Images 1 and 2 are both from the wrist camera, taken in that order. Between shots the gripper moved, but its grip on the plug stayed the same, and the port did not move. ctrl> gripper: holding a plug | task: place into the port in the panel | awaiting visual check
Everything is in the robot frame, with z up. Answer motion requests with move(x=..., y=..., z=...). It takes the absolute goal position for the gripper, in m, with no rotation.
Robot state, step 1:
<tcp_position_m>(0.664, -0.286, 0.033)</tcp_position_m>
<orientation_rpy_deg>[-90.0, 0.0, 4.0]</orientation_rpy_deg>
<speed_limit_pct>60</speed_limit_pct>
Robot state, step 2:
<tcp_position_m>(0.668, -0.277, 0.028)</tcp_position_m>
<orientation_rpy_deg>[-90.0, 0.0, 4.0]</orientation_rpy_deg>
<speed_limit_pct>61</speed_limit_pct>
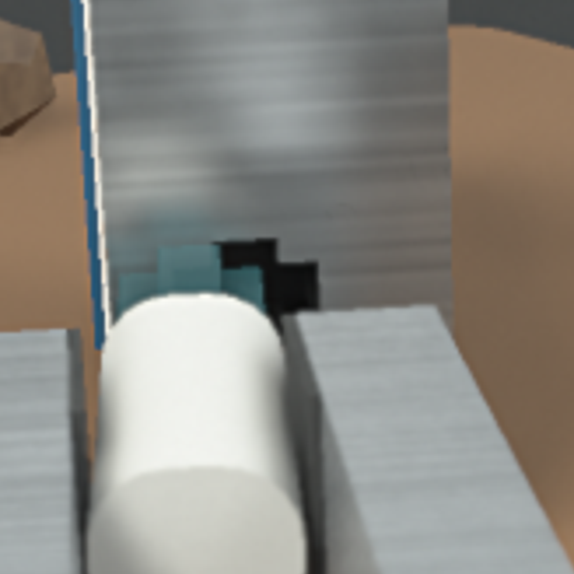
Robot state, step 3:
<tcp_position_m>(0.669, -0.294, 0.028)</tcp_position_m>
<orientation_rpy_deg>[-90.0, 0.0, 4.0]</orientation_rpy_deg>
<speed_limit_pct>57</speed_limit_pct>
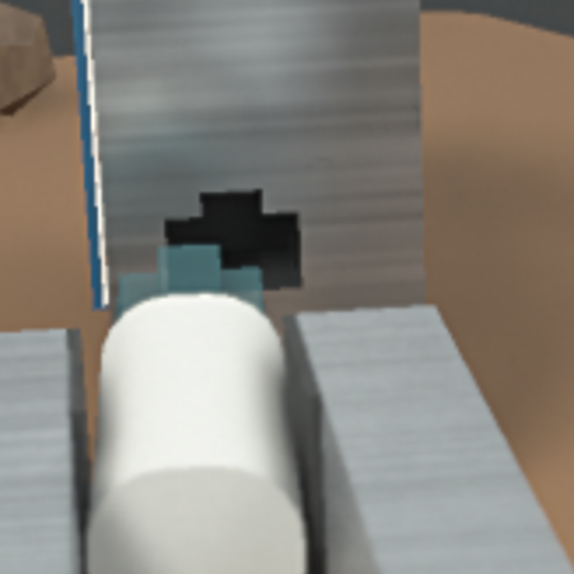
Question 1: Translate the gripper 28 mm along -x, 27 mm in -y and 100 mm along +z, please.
move(x=0.641, y=-0.321, z=0.128)
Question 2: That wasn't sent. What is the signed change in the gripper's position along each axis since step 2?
(0.001, -0.017, 0.000)
